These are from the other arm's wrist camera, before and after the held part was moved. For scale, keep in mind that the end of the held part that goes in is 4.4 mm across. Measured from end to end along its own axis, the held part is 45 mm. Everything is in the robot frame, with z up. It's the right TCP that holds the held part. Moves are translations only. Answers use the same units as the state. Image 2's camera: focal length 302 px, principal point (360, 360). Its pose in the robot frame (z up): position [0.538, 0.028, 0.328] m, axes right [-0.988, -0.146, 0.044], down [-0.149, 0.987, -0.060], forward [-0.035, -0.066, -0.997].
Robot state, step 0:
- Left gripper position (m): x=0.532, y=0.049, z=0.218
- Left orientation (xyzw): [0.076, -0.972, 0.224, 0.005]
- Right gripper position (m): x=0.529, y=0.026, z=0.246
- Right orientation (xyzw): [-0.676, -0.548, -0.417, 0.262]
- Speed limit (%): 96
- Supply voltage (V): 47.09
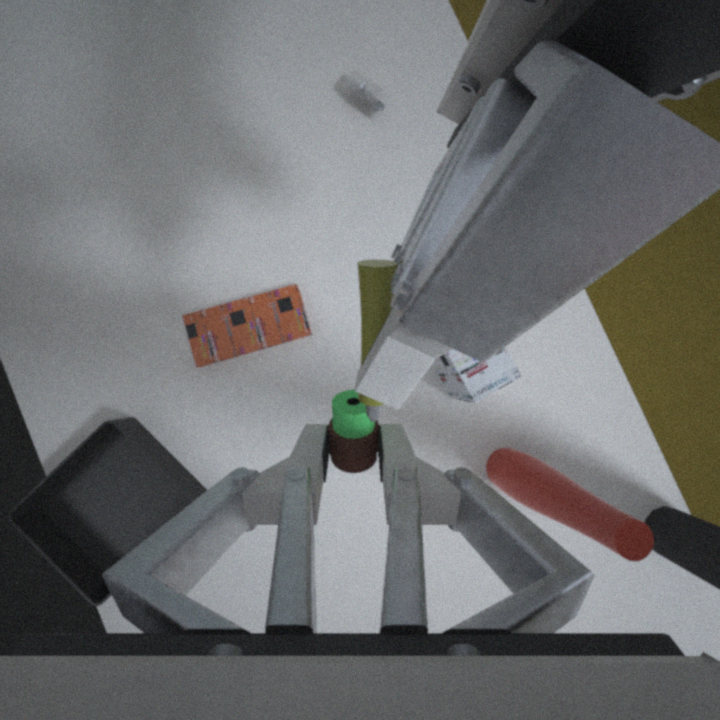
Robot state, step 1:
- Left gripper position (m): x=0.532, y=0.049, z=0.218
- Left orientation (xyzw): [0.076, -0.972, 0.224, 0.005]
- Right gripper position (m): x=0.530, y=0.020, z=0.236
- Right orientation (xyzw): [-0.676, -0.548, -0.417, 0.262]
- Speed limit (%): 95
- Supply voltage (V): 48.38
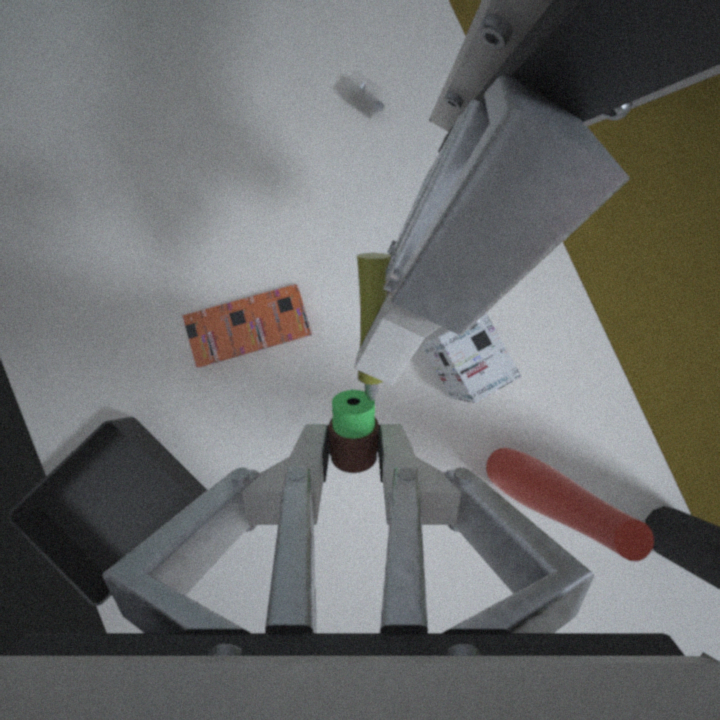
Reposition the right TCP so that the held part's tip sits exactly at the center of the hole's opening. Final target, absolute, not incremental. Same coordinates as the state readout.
x=0.536, y=0.022, z=0.235
